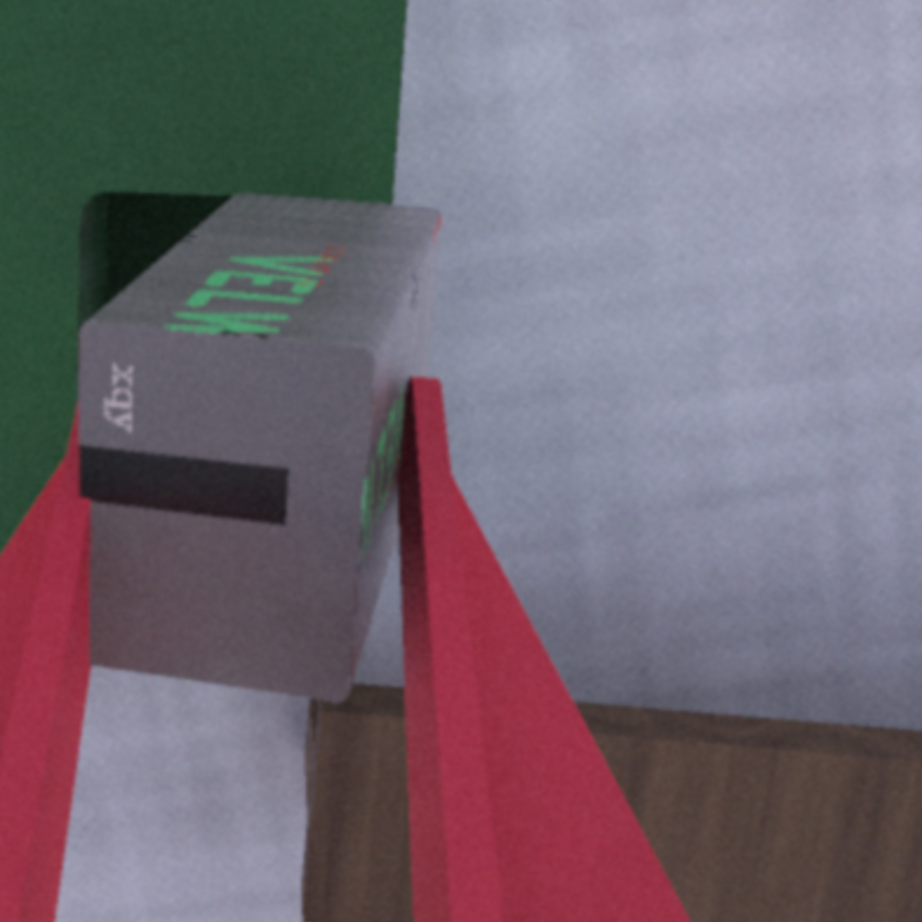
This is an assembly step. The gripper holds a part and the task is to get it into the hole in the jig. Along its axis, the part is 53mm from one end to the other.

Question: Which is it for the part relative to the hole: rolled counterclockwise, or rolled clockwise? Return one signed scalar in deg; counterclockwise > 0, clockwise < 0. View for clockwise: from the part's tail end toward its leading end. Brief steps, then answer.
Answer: Across its leading end, its midline runs from (225,325) to (430,344)
Matched to the hole, that would run from (225,326) to (430,343)
So it's rolled about 0°
Final answer: 0
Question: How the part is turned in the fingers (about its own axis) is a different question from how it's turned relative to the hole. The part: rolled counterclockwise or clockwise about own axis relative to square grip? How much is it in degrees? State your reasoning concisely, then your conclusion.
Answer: Across its leading end, its midline runs from (225,325) to (430,344)
Square in the fingers, that would run from (225,325) to (430,344)
So it's rolled about 0°
Final answer: 0°
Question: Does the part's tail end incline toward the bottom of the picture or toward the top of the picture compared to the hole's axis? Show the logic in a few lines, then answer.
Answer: Leading end at (326,334)
50 mm back along its center line: (225,502)
If it were straight, that would be at (347,450)
The difference has a component of 57.7 px toward the bottom of the picture
At about 12.53 px/mm, that's 57.7 / 12.53 = 4.6 mm
Its tail end leans asin(4.6 / 50) = 5° that way, so its leading end points toward the top of the picture
Final answer: down
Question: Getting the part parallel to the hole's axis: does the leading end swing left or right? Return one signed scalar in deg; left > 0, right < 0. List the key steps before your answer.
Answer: Leading end at (326,334)
50 mm back along its center line: (225,502)
If it were straight, that would be at (347,450)
The difference has a component of 120.2 px left
At about 13.03 px/mm, that's 120.2 / 13.03 = 9.2 mm
Its tail end leans asin(9.2 / 50) = 11° that way, so its leading end points right
Final answer: 11
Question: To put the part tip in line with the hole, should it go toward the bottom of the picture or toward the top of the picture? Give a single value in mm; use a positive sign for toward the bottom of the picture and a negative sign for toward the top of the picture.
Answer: 2.6
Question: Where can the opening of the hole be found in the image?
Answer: (192,341)
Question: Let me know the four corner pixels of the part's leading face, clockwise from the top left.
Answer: (230,192), (443,207), (419,471), (220,449)
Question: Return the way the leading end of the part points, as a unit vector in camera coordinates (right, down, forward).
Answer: [0.26, -0.35, 0.90]
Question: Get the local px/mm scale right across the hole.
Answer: 8.8
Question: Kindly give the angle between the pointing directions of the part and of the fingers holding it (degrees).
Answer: 24
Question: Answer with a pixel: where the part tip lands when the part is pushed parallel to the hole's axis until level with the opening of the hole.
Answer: (324,320)
